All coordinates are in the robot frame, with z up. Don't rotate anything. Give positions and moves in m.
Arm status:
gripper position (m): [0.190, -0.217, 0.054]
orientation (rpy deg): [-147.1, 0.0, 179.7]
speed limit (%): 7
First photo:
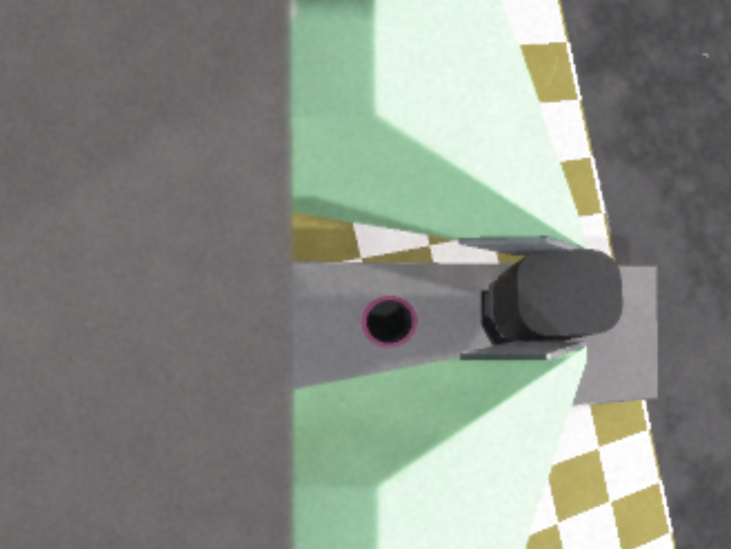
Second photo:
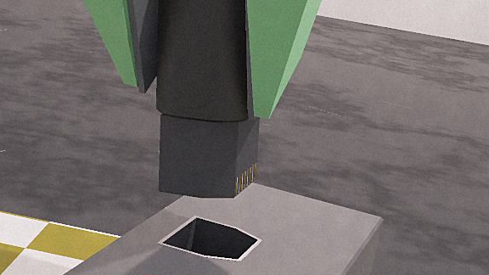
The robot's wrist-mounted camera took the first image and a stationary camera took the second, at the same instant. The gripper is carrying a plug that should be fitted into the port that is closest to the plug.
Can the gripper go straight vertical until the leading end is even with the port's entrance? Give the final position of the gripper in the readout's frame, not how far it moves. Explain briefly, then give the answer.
Now at [0.190, -0.217, 0.054]
Move by [0.000, 0.000, -0.012]
x: 0.190 + 0.000 = 0.190
y: -0.217 + 0.000 = -0.217
z: 0.054 - 0.012 = 0.042
Answer: [0.190, -0.217, 0.042]
